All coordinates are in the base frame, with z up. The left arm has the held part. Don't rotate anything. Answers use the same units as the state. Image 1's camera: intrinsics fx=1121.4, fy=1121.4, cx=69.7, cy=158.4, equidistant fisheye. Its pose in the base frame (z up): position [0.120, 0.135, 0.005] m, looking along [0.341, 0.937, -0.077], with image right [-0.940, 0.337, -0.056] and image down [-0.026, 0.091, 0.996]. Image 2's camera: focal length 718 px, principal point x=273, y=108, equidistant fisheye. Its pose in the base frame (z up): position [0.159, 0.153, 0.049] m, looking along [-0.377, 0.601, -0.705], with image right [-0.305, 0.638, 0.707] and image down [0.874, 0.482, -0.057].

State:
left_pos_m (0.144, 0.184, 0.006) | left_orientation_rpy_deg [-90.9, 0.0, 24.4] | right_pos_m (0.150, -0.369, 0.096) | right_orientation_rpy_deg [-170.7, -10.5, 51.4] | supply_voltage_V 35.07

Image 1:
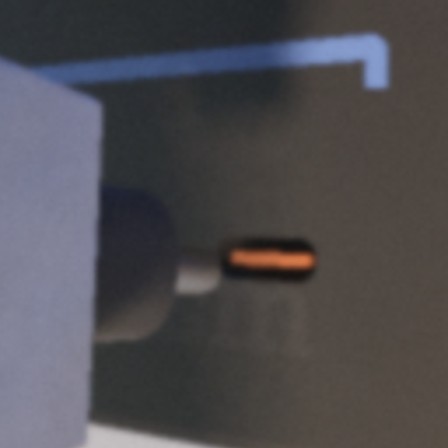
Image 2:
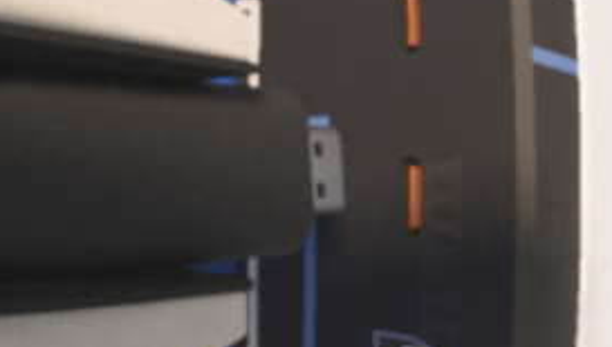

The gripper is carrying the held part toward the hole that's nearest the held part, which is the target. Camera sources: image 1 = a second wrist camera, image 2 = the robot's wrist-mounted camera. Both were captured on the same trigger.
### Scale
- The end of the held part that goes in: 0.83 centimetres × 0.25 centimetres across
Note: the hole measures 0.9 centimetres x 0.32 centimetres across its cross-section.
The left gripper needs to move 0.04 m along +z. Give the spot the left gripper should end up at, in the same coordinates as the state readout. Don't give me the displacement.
(0.144, 0.184, 0.046)
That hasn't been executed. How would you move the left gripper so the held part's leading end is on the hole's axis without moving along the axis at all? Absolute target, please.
(0.147, 0.185, 0.005)
